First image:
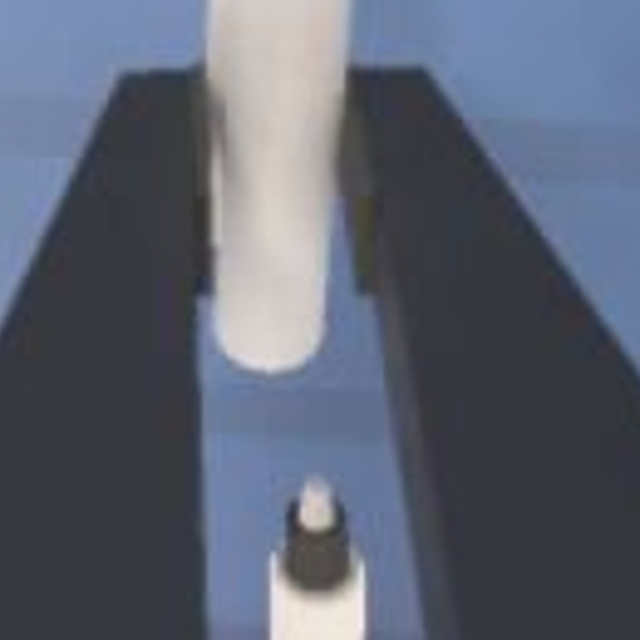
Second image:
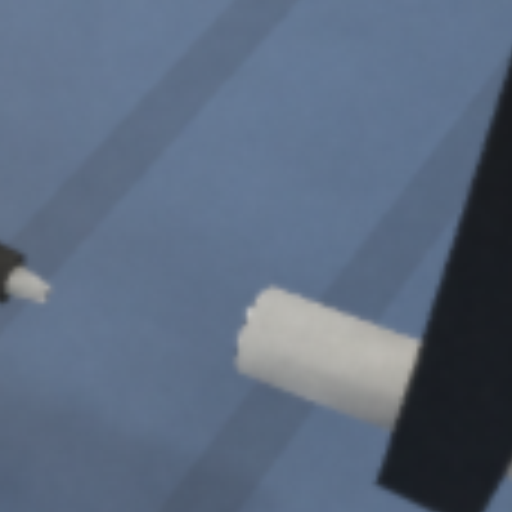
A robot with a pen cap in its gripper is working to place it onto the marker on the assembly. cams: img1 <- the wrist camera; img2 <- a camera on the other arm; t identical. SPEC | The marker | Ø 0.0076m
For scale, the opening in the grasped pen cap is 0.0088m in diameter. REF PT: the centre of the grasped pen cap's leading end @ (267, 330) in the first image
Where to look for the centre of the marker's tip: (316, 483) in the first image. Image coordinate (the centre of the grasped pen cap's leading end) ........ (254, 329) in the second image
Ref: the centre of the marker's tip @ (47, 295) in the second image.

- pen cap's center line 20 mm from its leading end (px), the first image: (277, 189)
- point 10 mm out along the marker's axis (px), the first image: (315, 413)
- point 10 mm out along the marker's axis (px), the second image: (120, 327)
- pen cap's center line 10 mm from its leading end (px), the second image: (331, 358)
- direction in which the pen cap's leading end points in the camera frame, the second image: [-0.84, -0.34, 0.41]
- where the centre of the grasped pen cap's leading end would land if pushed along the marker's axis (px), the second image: (69, 247)
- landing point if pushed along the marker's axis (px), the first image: (270, 511)
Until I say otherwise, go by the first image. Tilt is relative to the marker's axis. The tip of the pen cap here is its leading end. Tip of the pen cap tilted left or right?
Left
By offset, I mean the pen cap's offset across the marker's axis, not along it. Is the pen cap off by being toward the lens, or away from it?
Toward the lens, 4.3 mm.
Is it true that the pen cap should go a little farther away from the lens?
Yes
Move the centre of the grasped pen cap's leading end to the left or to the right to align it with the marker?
right
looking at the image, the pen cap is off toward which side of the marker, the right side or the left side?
the left side
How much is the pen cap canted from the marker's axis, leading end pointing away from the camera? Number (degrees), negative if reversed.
8
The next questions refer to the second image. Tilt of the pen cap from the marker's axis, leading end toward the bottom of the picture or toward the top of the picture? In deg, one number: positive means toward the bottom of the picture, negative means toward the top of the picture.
3
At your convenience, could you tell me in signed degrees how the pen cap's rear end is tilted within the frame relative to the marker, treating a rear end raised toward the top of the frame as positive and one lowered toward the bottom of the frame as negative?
+3°
